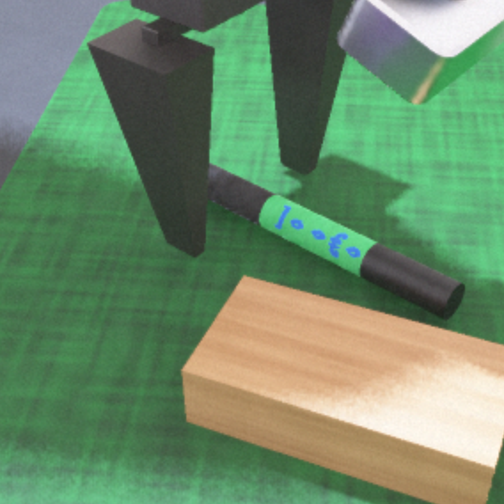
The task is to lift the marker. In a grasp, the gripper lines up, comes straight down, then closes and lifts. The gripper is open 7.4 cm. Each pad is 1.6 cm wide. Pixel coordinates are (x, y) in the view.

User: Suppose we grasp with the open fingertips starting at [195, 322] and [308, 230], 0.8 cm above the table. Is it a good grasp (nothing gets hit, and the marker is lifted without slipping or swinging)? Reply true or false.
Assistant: false
